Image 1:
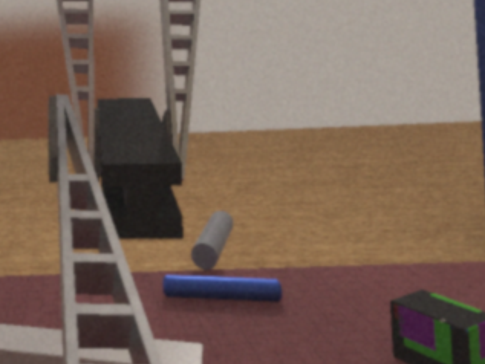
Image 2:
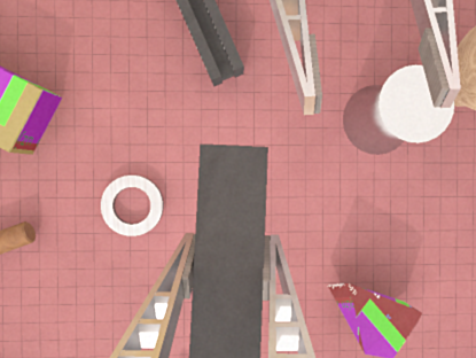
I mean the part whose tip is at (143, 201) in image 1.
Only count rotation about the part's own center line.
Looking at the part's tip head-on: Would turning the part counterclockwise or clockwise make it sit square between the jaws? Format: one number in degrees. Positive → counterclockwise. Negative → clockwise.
-3
